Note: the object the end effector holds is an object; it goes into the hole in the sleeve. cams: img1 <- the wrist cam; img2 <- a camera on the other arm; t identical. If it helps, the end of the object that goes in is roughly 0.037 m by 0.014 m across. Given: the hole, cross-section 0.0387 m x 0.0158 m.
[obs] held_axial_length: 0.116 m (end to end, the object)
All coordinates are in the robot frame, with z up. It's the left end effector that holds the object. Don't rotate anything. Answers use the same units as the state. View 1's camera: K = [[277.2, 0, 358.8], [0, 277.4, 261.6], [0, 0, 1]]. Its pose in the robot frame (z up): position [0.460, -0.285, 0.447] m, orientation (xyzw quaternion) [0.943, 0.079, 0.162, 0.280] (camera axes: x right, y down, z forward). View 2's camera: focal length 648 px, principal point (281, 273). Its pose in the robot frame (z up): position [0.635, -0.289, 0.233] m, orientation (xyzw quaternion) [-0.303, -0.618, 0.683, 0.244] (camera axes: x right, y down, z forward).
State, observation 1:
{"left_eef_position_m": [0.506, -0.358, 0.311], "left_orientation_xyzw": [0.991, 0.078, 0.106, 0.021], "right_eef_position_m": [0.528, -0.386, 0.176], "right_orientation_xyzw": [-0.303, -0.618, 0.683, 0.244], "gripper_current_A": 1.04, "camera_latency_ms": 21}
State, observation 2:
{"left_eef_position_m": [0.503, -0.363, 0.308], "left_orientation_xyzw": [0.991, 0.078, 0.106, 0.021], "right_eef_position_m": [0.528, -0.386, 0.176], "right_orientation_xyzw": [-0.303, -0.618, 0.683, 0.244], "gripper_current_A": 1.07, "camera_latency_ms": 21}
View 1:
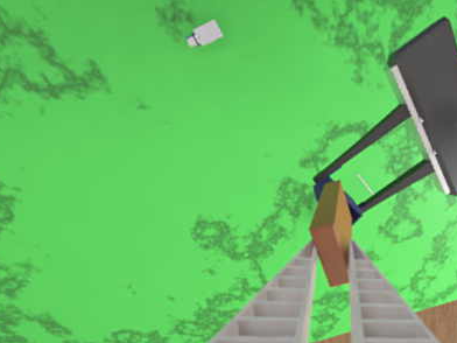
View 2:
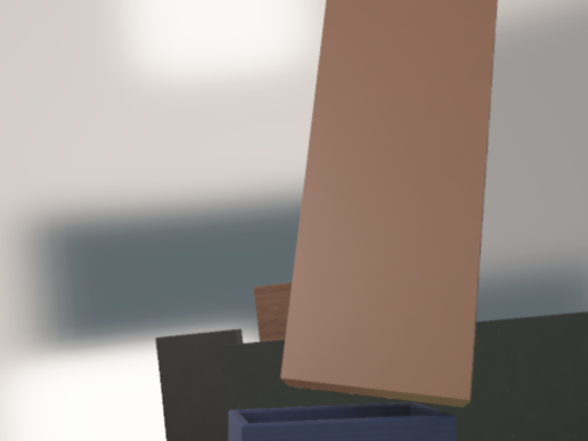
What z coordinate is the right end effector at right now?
0.176 m
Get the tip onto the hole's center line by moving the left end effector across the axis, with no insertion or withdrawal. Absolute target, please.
[0.507, -0.370, 0.309]
